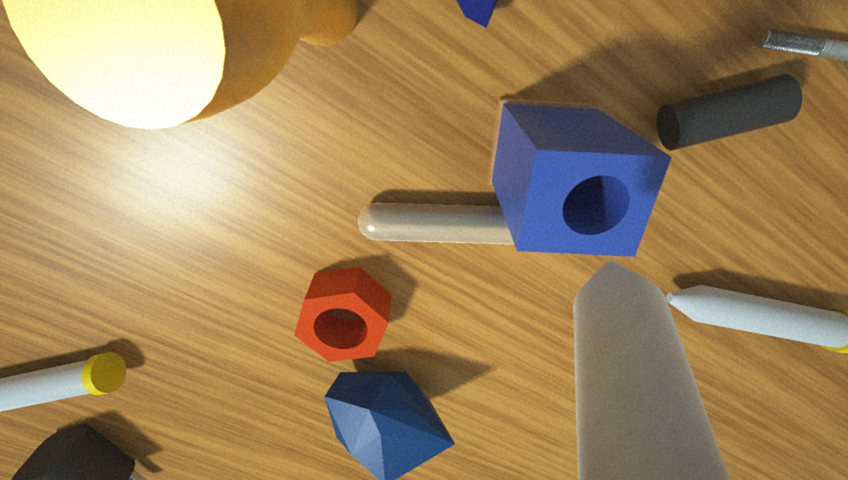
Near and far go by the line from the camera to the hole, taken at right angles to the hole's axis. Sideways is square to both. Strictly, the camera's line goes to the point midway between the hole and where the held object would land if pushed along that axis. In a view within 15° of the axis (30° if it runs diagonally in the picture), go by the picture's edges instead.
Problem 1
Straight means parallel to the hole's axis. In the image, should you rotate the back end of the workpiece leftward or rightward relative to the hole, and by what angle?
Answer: Rightward, 11°
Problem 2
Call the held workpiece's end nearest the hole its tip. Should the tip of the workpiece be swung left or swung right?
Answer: It should be swung left.
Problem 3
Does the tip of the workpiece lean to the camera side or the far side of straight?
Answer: It leans to the far side, by 12°.
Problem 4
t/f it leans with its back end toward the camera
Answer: true
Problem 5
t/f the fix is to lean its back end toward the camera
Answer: false
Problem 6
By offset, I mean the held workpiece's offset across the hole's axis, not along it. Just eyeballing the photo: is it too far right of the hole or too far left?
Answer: It's too far left.
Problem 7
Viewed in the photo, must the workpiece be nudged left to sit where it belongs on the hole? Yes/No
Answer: No
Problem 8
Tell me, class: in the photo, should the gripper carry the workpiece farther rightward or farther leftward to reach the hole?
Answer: It should carry it farther rightward.
